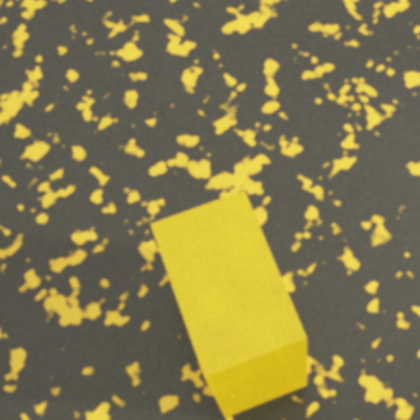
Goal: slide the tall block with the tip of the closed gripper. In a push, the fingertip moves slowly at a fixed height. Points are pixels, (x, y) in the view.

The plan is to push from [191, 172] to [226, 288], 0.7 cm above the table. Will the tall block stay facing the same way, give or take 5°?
Yes.
